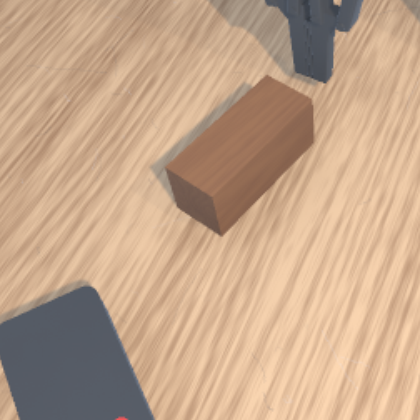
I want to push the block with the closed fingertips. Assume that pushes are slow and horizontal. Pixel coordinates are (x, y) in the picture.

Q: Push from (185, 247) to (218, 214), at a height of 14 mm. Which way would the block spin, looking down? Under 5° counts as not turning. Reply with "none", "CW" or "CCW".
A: none
